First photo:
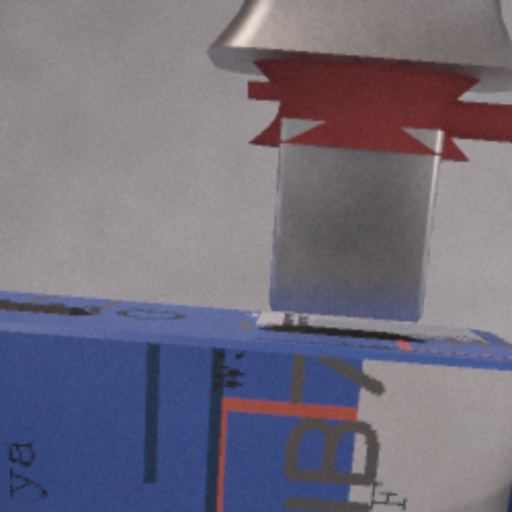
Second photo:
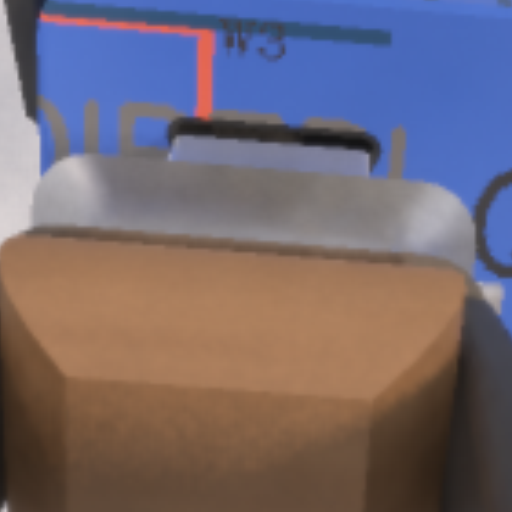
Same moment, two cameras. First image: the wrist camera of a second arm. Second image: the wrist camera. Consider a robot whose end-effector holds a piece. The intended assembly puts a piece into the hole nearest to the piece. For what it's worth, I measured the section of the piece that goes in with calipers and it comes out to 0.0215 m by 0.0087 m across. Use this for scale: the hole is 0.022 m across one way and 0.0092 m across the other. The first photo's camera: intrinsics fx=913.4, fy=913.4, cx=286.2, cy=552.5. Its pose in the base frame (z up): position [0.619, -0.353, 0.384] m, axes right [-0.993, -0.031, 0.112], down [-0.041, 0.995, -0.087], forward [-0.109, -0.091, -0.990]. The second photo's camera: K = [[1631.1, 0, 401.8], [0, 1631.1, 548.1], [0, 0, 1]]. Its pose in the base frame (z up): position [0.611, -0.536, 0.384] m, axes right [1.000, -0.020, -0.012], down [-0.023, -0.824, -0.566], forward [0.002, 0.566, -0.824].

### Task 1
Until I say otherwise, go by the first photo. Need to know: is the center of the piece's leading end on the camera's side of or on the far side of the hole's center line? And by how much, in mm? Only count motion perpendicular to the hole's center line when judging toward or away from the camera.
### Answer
0 mm
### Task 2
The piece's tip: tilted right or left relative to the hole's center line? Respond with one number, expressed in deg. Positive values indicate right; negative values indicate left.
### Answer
0
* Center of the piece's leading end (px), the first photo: (344, 314)
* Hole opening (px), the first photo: (342, 332)
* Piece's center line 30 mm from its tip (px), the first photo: (365, 81)
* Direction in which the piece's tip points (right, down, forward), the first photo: [-0.07, 0.94, 0.34]
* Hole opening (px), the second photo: (272, 173)
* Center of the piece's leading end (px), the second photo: (271, 179)
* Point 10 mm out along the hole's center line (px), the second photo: (267, 202)
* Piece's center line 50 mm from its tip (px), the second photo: (238, 362)
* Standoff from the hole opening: 3 mm
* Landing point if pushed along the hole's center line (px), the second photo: (272, 172)
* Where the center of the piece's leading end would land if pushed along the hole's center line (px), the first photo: (342, 332)
